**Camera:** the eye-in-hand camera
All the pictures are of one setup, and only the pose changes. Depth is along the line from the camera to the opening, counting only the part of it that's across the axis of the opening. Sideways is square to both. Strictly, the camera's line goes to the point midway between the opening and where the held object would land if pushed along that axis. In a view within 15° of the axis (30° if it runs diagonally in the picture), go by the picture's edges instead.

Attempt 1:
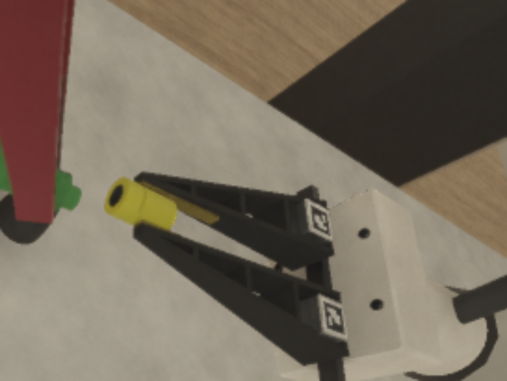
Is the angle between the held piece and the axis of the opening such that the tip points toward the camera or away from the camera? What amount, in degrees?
0 deg
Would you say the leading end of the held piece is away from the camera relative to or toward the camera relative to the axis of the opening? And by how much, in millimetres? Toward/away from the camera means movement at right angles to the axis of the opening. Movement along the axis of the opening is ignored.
toward, 6.5 mm
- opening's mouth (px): (116, 195)

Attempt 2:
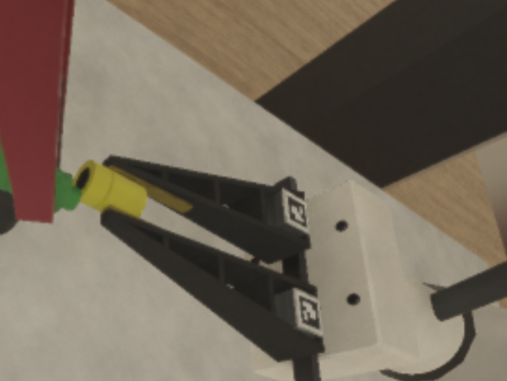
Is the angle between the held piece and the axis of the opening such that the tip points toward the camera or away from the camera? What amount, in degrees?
0 deg
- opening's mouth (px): (82, 179)

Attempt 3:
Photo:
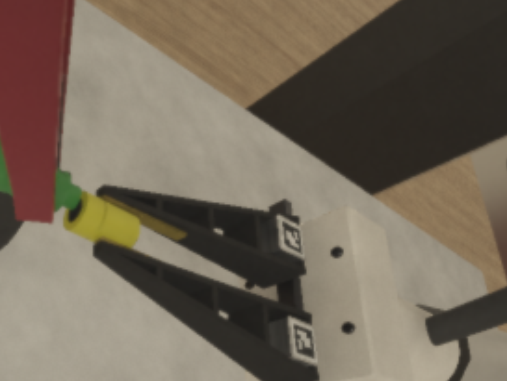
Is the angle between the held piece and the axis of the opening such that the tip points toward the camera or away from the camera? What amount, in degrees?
toward, 2 deg
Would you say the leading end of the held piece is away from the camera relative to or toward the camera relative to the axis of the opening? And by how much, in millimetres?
away, 3.1 mm
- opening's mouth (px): (75, 210)

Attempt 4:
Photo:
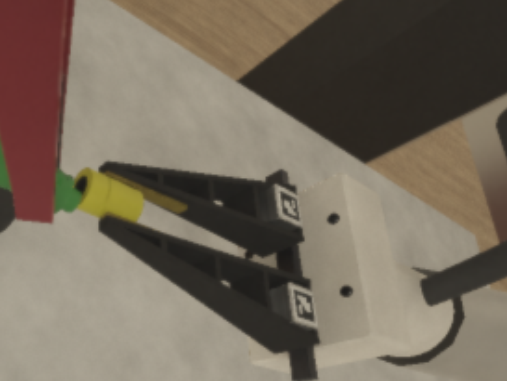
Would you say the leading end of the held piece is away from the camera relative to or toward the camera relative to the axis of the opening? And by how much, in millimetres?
toward, 3.5 mm
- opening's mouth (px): (80, 187)

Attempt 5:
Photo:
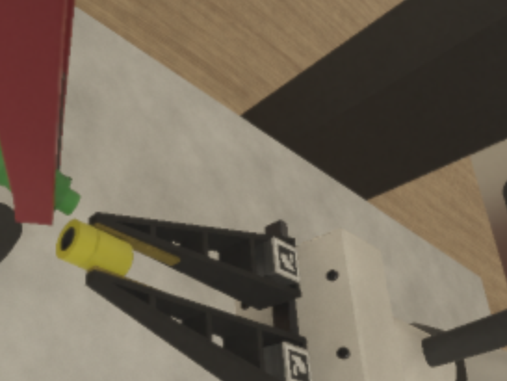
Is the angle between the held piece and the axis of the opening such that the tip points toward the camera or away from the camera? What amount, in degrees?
toward, 10 deg
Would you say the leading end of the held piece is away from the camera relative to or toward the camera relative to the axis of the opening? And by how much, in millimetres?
away, 4.4 mm
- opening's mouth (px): (67, 238)

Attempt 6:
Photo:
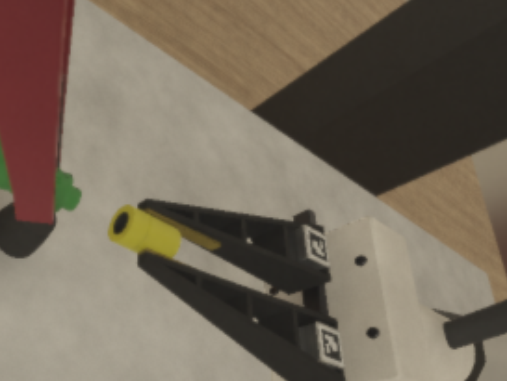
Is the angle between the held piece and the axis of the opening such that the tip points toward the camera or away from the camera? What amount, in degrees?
0 deg
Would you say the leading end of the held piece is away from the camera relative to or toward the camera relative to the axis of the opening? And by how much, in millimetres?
0.0 mm
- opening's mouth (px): (120, 223)

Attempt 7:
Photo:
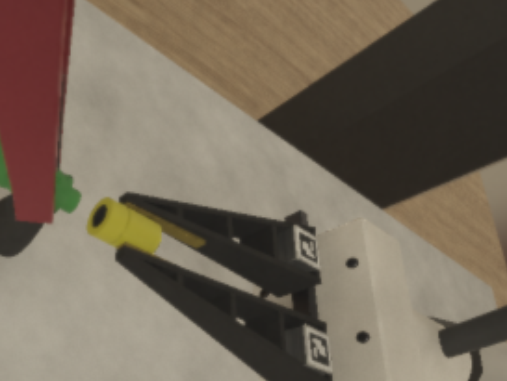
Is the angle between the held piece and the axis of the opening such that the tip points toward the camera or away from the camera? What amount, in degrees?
toward, 1 deg
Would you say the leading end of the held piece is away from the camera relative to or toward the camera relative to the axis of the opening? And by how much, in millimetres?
away, 1.4 mm
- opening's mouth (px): (99, 216)

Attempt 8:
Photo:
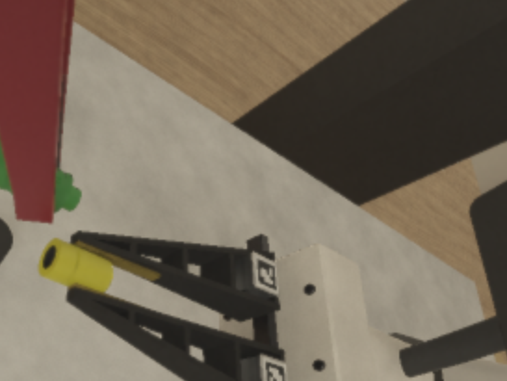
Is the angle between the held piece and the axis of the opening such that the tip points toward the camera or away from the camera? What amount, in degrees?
toward, 1 deg
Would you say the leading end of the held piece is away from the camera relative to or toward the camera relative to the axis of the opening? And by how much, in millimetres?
toward, 0.2 mm
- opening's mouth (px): (49, 257)
